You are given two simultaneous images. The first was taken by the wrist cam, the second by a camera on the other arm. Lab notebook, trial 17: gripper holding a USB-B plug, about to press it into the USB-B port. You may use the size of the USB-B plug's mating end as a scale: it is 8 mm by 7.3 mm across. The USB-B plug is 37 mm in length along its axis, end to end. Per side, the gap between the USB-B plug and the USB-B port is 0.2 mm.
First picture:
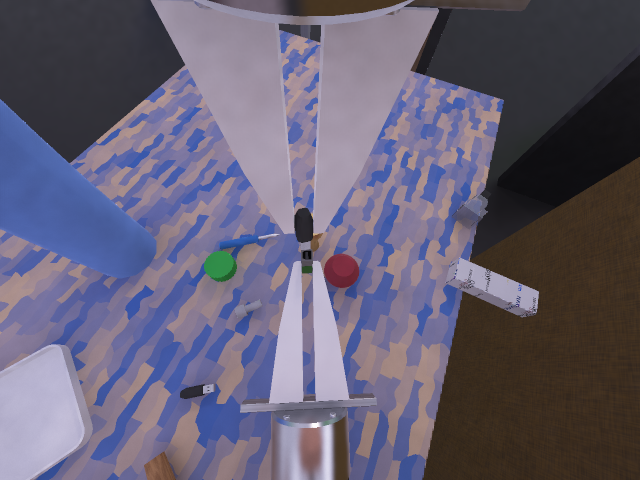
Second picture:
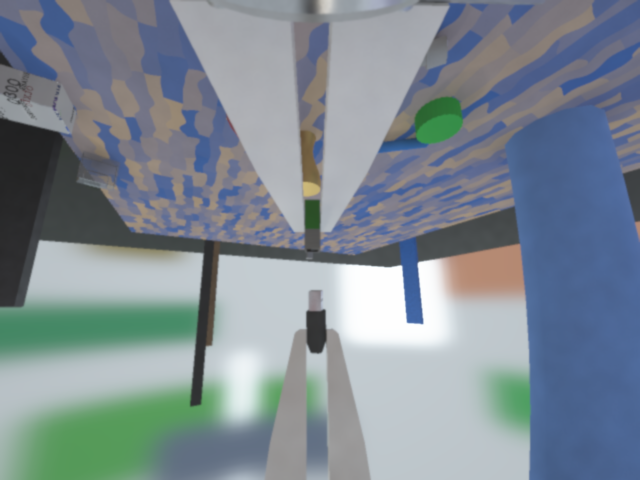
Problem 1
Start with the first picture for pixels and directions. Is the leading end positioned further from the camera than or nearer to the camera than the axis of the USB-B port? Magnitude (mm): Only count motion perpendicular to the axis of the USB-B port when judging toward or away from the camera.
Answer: Nearer, 3.2 mm

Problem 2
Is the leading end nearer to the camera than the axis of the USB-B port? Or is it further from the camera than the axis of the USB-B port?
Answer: Nearer

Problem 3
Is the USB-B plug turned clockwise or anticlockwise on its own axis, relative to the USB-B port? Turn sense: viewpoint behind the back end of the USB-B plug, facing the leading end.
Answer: Anticlockwise

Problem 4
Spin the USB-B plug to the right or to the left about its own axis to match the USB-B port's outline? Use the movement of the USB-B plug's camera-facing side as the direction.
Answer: Left

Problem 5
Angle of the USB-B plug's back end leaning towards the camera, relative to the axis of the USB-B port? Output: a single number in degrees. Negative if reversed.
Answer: -10
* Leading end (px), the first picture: (304, 245)
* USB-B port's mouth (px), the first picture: (306, 255)
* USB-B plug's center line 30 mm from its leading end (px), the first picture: (303, 219)
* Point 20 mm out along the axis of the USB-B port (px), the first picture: (306, 245)
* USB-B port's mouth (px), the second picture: (312, 250)
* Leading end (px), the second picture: (316, 290)
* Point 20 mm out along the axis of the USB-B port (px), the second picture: (312, 281)
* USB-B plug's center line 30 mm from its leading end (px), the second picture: (316, 340)
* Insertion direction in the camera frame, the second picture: [-0.01, -0.98, 0.22]
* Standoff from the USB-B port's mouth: 25.8 mm
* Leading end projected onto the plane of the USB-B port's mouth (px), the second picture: (315, 249)
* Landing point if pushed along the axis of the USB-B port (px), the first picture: (304, 258)
